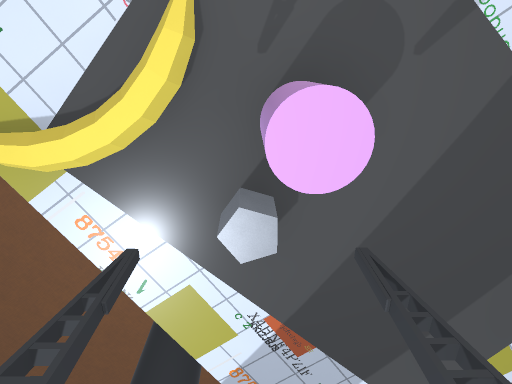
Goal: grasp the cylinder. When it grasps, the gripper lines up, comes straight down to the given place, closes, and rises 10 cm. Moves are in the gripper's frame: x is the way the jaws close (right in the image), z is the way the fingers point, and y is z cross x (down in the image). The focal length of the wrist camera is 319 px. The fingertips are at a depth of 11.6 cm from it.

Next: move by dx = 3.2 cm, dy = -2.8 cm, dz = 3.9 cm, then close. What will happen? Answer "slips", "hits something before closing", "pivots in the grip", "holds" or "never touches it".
never touches it
